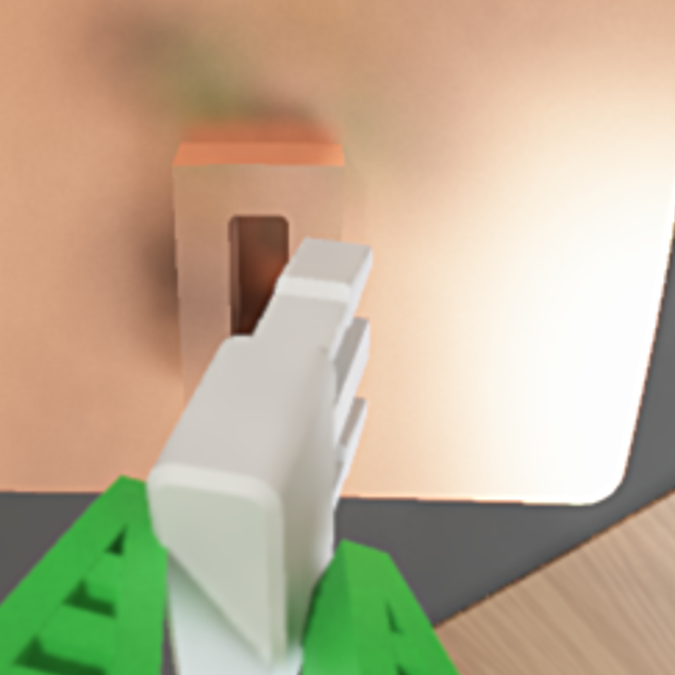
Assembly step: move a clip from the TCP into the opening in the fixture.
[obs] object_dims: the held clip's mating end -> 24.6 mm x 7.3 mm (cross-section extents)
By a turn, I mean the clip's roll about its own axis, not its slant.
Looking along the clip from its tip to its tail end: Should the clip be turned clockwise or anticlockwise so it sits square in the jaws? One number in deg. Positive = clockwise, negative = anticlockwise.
-24.9

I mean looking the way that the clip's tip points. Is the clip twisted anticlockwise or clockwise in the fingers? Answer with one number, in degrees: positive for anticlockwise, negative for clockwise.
24.9

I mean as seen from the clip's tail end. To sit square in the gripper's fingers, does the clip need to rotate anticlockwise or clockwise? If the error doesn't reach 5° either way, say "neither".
Clockwise

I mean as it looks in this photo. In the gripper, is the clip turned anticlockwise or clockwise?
Anticlockwise
